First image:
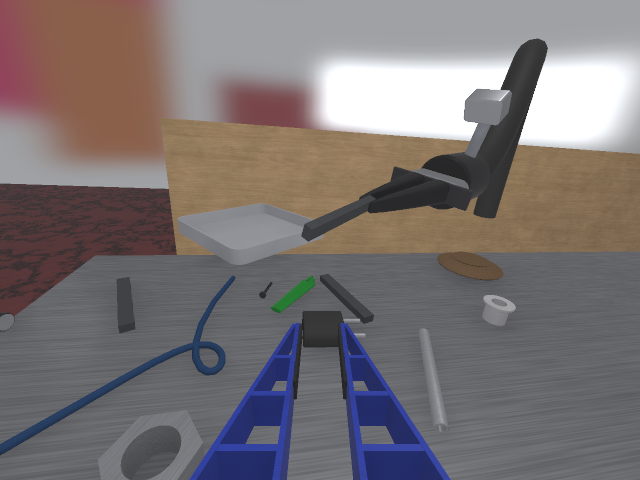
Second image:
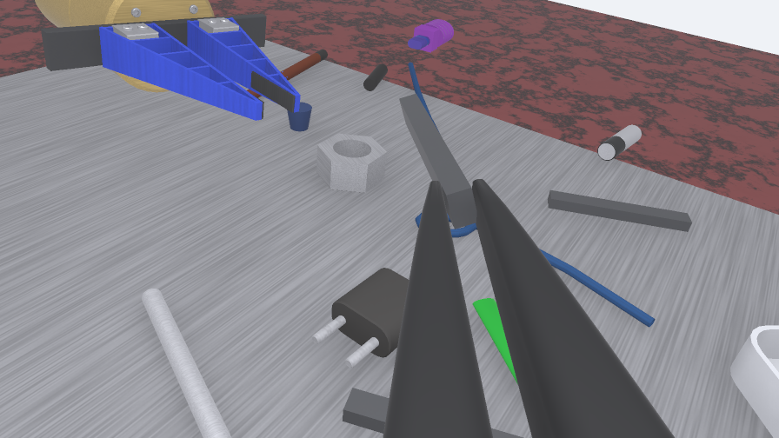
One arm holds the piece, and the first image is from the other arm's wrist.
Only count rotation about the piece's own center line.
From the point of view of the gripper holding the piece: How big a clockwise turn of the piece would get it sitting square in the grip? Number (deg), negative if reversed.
+13
